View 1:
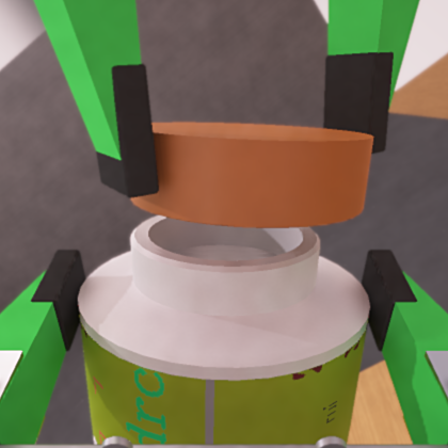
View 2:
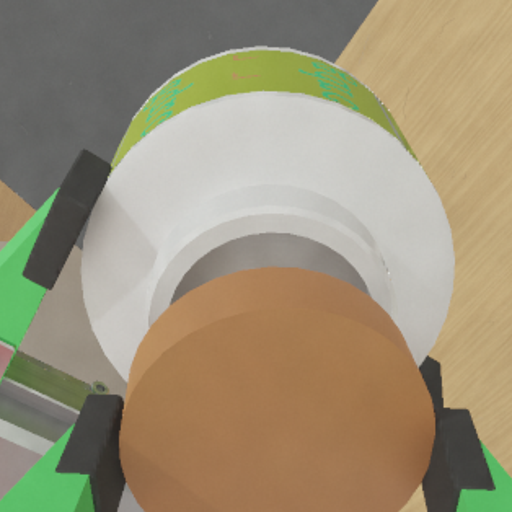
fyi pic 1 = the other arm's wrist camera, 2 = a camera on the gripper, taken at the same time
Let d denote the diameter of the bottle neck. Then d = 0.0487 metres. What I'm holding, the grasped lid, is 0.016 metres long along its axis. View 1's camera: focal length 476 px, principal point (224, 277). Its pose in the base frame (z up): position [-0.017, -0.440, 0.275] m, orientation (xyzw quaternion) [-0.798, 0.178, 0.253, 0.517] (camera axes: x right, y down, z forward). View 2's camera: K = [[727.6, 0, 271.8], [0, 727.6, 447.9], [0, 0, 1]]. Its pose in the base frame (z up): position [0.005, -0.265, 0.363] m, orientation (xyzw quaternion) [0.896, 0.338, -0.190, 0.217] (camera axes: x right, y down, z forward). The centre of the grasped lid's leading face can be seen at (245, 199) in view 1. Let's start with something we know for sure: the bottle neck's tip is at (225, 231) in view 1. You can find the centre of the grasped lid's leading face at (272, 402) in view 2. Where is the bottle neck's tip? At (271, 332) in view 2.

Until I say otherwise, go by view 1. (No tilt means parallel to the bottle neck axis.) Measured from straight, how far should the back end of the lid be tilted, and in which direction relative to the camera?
3°, toward the camera
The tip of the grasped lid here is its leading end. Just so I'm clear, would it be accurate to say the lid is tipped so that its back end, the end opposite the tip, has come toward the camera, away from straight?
No
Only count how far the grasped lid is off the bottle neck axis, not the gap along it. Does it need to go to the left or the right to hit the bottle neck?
left
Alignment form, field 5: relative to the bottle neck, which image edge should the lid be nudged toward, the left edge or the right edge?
Left edge
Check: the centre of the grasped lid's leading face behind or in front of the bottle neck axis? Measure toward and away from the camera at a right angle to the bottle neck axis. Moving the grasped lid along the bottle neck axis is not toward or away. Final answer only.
In front
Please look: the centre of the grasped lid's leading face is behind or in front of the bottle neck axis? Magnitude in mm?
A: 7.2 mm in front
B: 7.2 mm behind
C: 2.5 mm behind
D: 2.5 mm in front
A
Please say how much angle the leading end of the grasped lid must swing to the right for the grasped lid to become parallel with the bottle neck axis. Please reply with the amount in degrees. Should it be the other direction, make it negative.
1
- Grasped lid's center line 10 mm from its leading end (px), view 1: (248, 155)
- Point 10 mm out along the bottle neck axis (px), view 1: (226, 193)
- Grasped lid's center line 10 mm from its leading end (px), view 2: (276, 433)
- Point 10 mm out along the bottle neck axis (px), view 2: (273, 360)
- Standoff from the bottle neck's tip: 10.7 mm
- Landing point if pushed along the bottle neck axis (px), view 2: (270, 371)
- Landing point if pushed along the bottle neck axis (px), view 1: (244, 241)
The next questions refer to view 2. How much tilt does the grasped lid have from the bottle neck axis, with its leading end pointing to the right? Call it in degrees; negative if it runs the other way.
-3
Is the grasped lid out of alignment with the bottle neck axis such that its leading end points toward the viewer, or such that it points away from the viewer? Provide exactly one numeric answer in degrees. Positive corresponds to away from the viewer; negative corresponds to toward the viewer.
2
